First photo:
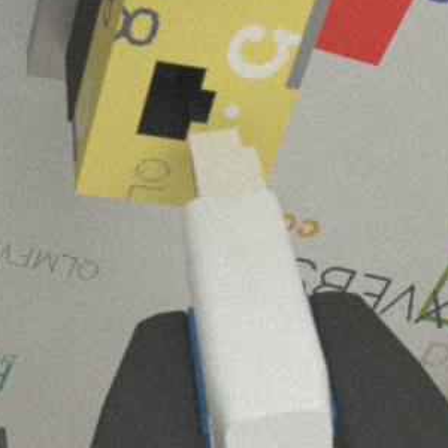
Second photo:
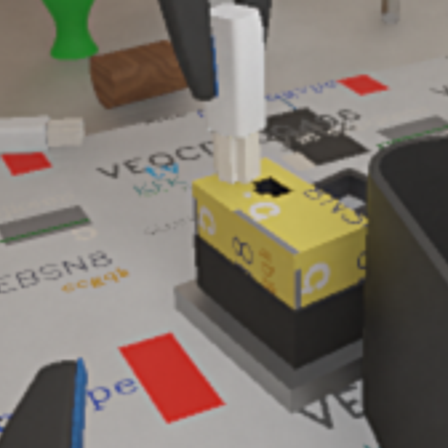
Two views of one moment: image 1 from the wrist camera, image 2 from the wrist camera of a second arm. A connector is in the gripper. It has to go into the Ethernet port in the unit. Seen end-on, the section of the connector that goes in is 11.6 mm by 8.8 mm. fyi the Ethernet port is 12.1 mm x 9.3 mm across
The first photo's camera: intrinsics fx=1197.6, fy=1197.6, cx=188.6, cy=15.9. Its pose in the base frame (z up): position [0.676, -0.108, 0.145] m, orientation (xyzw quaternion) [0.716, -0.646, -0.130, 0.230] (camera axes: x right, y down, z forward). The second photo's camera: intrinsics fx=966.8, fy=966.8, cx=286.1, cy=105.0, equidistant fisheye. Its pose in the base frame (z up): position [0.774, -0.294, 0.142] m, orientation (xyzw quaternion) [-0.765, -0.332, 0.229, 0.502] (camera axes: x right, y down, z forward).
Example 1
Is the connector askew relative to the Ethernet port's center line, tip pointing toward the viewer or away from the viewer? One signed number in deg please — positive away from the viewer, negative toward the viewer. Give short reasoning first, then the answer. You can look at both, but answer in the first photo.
Tip at (215, 164)
30 mm back along its center line: (250, 321)
If it were straight, that would be at (250, 322)
The difference has a component of 0.9 px toward the viewer
At about 6.34 px/mm, that's 0.9 / 6.34 = 0.1 mm
Its rear end leans asin(0.1 / 30) = 0° that way
Answer: 0
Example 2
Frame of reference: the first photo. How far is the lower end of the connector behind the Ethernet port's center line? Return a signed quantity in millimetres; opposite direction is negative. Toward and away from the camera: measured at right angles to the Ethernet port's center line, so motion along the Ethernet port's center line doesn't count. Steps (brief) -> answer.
The first photo: tip at (215, 164), Ethernet port at (171, 101)
The second photo: tip at (237, 174), Ethernet port at (272, 187)
Let g be the gap along the axis, d the offset away from the first photo's camera, and s the offset to the right in the first photo
s ≈ 4.3 mm
In the first photo it looks 9.5 mm out along the axis: 0.57 g + 0.82 d - 0.02 s = 9.5
In the second photo it looks 3.8 mm out along the axis: 0.88 g + 0.25 d - 0.4 s = 3.8
Solving: g = 3.7 mm, d = 9.1 mm
Answer: +9.1
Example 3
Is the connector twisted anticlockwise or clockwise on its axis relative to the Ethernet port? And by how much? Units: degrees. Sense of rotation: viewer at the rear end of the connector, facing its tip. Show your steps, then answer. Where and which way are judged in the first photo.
Across its tip, its midline runs from (183, 169) to (247, 160)
Matched to the Ethernet port, that would run from (184, 160) to (246, 168)
So it's rolled about 19° anticlockwise
Answer: 19° anticlockwise
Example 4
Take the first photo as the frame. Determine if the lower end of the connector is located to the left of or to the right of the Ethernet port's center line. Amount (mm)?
4.3 mm right
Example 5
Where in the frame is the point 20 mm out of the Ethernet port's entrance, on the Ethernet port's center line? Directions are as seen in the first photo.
(187, 194)
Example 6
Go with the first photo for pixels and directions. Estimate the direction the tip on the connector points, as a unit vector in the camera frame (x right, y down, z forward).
[-0.11, -0.49, 0.86]
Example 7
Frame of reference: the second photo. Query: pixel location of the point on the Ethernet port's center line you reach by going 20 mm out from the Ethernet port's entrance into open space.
(270, 123)
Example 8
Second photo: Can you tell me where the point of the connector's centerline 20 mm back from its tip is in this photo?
(234, 111)
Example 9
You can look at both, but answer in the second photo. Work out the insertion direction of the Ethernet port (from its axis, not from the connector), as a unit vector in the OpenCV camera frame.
[0.02, 0.92, 0.39]
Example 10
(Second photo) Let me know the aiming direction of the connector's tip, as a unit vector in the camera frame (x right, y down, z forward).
[0.01, 0.92, 0.40]
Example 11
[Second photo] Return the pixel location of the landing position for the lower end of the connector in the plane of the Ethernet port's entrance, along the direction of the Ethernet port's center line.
(237, 185)
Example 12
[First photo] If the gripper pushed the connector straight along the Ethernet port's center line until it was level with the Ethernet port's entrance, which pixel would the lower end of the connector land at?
(212, 149)
